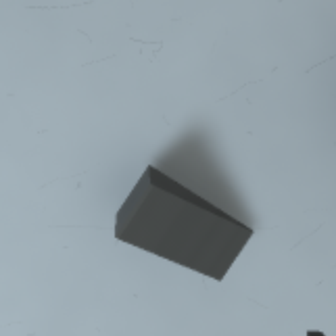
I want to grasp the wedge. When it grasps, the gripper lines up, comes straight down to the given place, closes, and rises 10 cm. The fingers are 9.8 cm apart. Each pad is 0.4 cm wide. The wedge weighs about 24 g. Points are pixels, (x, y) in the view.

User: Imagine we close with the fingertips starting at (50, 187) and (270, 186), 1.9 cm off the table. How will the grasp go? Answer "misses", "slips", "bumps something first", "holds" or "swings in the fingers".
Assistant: slips
